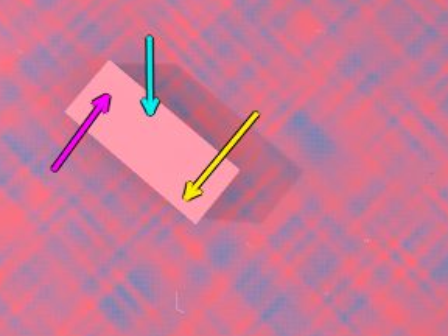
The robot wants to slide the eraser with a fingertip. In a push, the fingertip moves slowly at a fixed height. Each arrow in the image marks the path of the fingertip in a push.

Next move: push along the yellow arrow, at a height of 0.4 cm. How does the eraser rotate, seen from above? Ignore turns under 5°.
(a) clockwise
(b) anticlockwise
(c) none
a
